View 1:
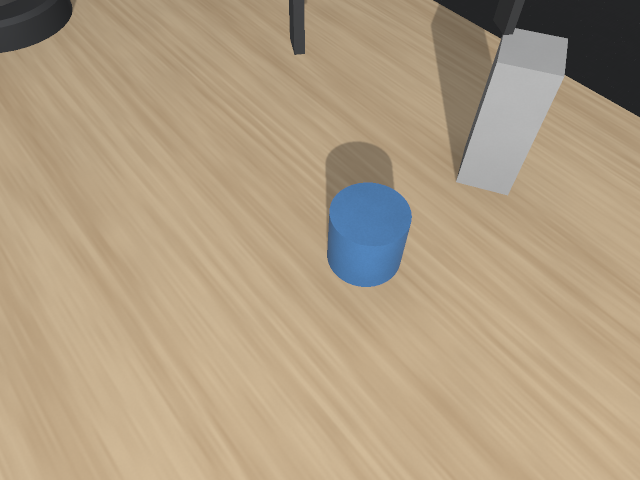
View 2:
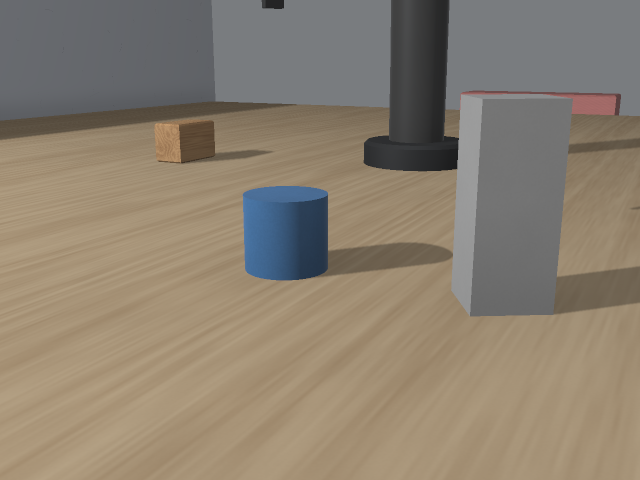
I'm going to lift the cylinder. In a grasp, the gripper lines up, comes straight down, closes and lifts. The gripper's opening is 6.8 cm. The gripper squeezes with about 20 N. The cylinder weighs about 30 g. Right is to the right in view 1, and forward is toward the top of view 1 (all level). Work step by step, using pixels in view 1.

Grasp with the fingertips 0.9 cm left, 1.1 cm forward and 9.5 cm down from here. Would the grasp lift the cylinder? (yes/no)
Open fingertips: (285, 206) and (419, 189)
Their height above the table: 1.5 cm
Way in: clear.
Between the pads: nothing. They close 0.2 cm to the side of it.
Answer: no
